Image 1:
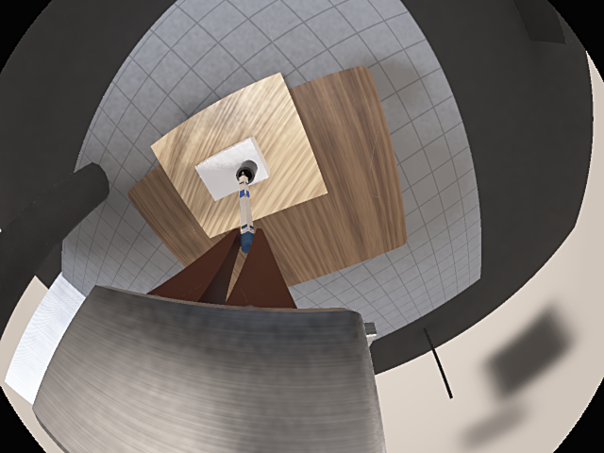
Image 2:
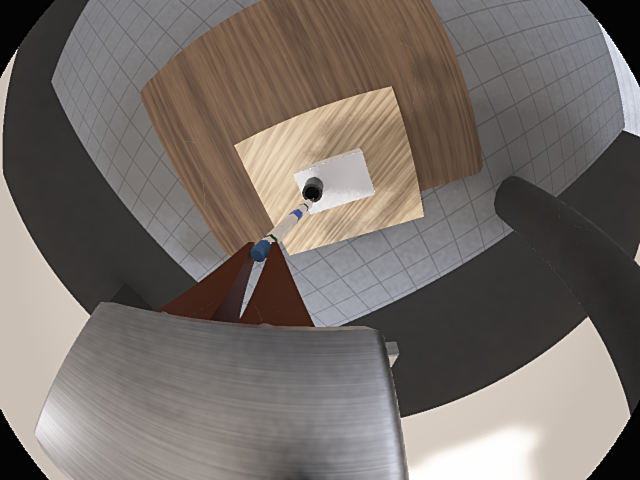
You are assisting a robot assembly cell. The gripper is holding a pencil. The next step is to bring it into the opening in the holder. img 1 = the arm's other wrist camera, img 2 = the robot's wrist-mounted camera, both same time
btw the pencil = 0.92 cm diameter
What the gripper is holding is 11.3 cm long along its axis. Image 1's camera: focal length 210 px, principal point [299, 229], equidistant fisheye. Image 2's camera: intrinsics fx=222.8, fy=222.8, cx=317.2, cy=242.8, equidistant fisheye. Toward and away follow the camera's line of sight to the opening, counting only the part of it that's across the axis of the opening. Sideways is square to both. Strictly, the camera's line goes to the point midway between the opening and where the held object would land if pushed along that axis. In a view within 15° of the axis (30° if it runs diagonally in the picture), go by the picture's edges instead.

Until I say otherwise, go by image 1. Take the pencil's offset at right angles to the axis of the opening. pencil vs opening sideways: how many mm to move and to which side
4 mm, right
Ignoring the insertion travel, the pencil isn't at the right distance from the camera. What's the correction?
Move it farther from the camera.
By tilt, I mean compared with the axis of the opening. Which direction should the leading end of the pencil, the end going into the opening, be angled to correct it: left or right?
right
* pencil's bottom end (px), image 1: [243, 172]
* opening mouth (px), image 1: [245, 175]
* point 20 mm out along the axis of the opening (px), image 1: [241, 182]
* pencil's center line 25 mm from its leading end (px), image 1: [243, 183]
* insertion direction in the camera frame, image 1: [-0.06, -0.57, 0.82]
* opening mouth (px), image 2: [312, 193]
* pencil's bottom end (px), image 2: [313, 198]
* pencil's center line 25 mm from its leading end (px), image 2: [305, 206]
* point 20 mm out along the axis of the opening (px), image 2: [310, 200]
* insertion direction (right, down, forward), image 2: [0.06, -0.53, 0.85]
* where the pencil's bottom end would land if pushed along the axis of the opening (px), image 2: [313, 197]
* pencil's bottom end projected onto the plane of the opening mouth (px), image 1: [243, 171]
